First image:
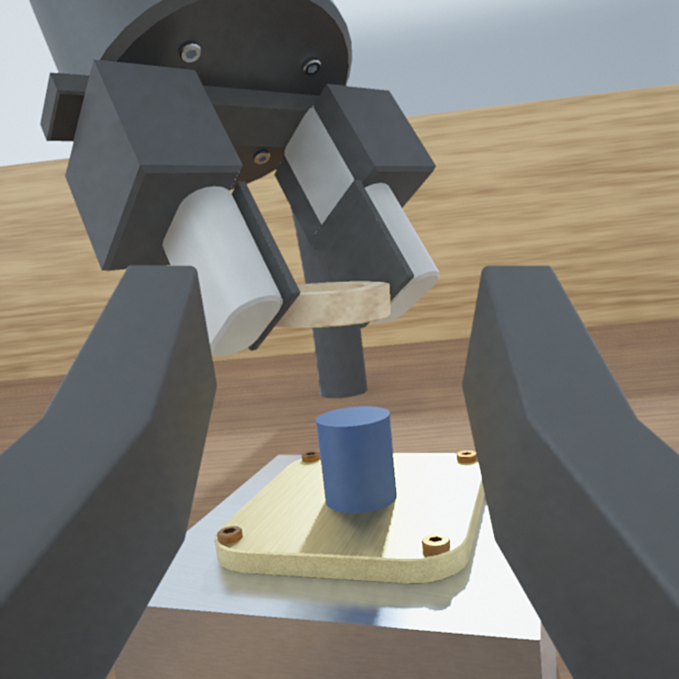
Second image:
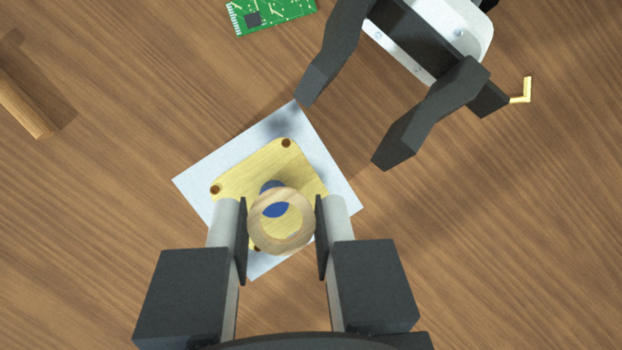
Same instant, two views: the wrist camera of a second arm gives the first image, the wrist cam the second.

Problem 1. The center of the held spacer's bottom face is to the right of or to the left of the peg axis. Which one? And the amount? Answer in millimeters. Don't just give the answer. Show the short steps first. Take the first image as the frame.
Leading end at [324, 317], peg at [352, 416]
Gap along the axis ≈ 24.5 mm
Pushed straight on, it lands at [335, 419]
Its miss has a component of 18.0 px left
Scale that way ≈ 4.19 px/mm
Offset = 18.0 / 4.19 = 4.3 mm
So: 4.3 mm left
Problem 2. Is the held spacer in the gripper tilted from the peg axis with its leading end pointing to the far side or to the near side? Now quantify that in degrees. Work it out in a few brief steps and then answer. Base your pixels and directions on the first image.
If it were straight, the held spacer would be seen about 84° from end-on
It's seen about 83° from end-on
Its back end leans 84 - 83 = 1° to the near side, so its leading end points to the far side
So: 1 degree to the far side
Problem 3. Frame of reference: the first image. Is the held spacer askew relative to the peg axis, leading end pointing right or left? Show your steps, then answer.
Leading end at [324, 317]
10 mm back along its center line: [321, 274]
If it were straight, that would be at [319, 274]
The difference has a component of 2.0 px right
At about 4.35 px/mm, that's 2.0 / 4.35 = 0.5 mm
Its back end leans asin(0.5 / 10) = 3° that way, so its leading end points left
So: left
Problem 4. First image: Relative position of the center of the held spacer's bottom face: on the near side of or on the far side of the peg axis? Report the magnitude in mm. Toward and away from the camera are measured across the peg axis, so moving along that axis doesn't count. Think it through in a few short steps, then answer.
The first image: leading end at [324, 317], peg at [352, 416]
The second image: leading end at [281, 218], peg at [273, 202]
Let g be the gap along the axis, d the offset away from the first image's camera, and s the offset to the right in the first image
s ≈ -4.3 mm
In the first image it looks 23.2 mm out along the axis: 0.97 g + 0.25 d = 23.2
In the second image it looks 7.3 mm out along the axis: 0.27 g + 0.81 d - 0.52 s = 7.3
Solving: g = 24.4 mm, d = -1.9 mm
So: 1.9 mm to the near side
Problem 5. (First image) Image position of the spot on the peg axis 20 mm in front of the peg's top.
[344, 333]
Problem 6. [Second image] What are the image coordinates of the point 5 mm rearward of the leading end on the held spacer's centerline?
[281, 221]
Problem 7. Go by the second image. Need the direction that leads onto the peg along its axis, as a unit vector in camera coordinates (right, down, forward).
[-0.11, -0.16, 0.98]
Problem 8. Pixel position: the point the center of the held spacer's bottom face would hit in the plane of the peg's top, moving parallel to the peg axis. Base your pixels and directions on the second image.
[281, 204]
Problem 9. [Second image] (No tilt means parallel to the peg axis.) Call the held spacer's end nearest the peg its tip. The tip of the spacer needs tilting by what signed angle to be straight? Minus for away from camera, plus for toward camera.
+3°
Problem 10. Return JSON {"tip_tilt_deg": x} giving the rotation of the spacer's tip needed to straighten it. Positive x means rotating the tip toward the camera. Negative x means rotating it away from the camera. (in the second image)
{"tip_tilt_deg": 3}
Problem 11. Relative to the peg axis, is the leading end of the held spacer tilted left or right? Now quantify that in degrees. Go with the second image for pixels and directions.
1 degree right
